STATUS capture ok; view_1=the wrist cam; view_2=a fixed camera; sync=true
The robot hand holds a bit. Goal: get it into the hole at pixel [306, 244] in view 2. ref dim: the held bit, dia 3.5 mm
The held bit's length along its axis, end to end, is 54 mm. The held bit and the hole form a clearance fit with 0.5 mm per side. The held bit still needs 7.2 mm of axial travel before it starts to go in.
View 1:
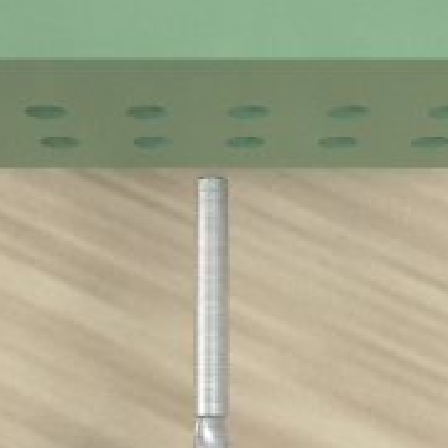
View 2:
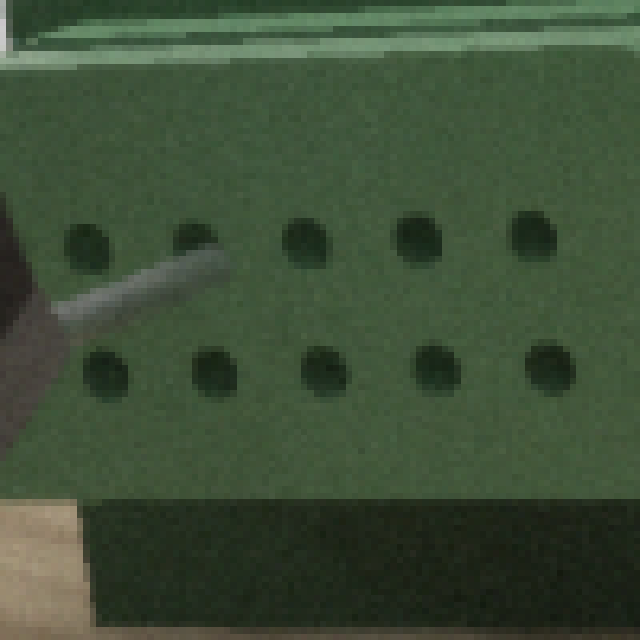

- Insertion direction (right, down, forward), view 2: [0.41, -0.20, 0.89]

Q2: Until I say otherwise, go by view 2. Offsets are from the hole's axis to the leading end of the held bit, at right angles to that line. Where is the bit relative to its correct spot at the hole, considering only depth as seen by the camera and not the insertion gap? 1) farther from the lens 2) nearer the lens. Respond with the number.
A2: 1

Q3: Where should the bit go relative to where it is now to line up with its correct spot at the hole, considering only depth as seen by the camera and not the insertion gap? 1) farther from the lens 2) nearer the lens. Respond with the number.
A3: 2
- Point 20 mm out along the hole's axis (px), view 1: [249, 302]
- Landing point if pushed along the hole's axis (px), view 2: [265, 246]
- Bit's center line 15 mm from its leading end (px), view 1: [211, 324]
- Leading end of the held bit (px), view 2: [216, 266]
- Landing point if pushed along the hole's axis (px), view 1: [211, 113]
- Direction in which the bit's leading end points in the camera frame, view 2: [0.41, -0.20, 0.89]
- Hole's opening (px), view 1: [248, 112]
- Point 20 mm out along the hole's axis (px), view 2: [166, 300]
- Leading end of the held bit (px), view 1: [211, 179]
